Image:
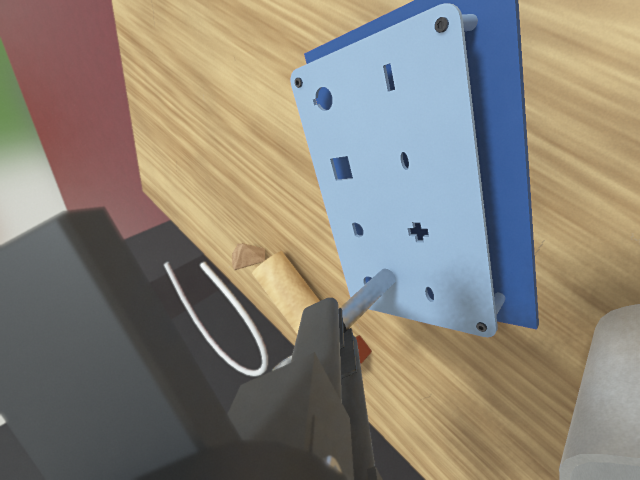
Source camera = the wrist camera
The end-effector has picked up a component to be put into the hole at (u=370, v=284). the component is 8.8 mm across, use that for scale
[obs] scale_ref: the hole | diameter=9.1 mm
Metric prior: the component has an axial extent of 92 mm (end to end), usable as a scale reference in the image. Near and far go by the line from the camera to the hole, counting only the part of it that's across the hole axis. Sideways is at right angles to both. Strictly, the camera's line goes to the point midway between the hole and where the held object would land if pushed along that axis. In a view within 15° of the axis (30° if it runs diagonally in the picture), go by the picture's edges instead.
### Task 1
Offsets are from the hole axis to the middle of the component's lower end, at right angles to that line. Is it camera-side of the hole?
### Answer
Yes.
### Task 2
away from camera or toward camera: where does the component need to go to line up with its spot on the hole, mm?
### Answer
away from camera, 15 mm
